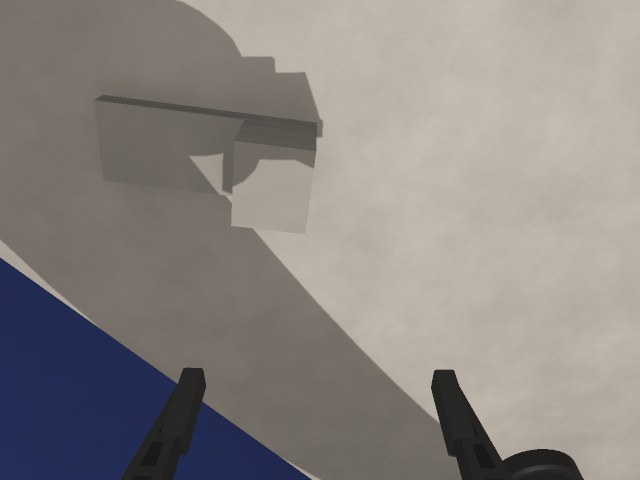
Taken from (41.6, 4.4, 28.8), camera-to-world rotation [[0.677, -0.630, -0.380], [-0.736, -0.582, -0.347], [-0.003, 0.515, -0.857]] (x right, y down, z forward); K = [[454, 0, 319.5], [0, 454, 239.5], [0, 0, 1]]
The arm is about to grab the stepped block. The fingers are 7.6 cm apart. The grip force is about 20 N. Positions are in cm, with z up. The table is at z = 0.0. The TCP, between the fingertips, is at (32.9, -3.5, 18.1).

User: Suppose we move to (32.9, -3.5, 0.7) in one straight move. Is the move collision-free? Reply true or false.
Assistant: false

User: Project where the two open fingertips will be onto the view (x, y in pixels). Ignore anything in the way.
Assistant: (262, 174) and (377, 175)

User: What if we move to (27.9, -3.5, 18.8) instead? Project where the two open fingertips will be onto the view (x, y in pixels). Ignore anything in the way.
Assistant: (122, 461) and (330, 462)

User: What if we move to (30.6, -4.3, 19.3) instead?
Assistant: (178, 450) and (403, 452)

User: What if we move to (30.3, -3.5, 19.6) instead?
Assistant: (149, 452) and (380, 453)

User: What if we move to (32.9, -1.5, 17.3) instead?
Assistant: (161, 330) and (388, 331)

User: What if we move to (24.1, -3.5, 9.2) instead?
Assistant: (151, 335) and (282, 336)

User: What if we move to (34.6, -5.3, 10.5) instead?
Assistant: (292, 252) and (451, 253)

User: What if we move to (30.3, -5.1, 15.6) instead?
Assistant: (214, 380) and (396, 381)

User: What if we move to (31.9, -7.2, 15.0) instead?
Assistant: (277, 373) and (454, 374)
